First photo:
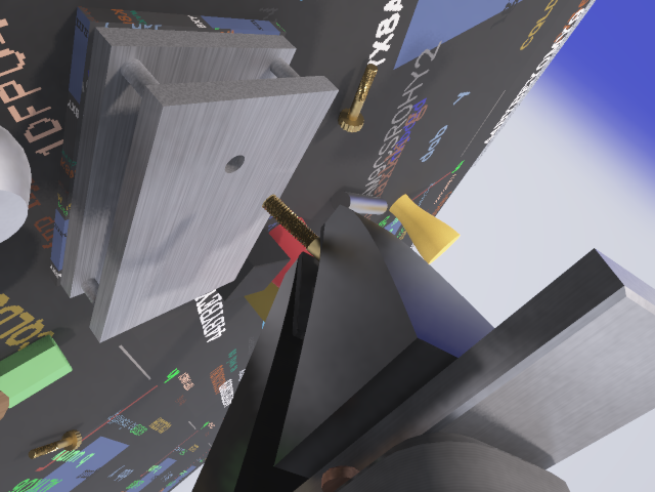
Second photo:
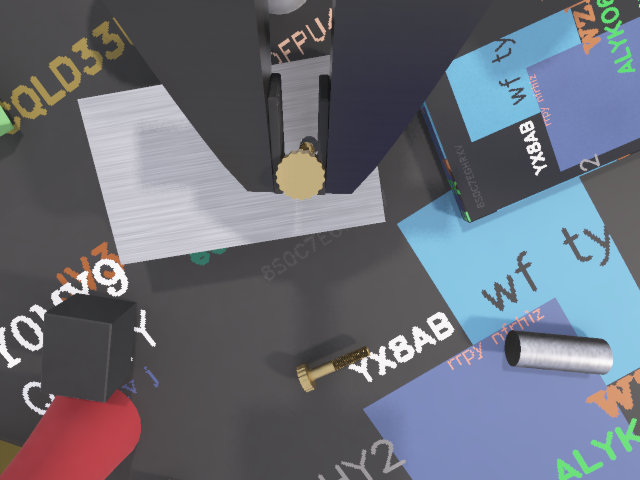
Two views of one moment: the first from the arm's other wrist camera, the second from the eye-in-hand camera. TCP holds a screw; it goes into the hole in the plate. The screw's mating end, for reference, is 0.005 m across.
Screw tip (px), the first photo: (268,200)
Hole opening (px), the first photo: (234,164)
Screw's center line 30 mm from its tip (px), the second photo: (300,174)
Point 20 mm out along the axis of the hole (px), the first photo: (280,216)
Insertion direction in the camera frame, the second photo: [0.00, -0.20, 0.98]
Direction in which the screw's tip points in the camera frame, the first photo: [-0.72, -0.68, 0.10]

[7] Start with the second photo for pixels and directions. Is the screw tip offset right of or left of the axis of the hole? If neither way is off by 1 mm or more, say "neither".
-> neither
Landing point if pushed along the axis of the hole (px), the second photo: (307,149)
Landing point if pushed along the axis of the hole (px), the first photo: (237,165)

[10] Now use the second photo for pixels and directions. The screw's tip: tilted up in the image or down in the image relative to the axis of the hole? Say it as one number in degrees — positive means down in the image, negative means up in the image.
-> -11

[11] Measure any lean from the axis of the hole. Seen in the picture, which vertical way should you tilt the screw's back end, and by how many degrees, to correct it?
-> Up, 11°
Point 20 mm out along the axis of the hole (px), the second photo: (307,146)
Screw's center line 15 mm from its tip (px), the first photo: (308,239)
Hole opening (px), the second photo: (309,145)
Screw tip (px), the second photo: (306,149)

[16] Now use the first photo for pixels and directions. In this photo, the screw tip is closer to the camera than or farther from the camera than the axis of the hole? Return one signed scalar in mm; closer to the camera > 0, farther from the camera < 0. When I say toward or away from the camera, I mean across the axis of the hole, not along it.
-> -1.1

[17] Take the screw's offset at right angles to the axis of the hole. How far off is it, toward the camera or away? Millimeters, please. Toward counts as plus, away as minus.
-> -1.1 mm
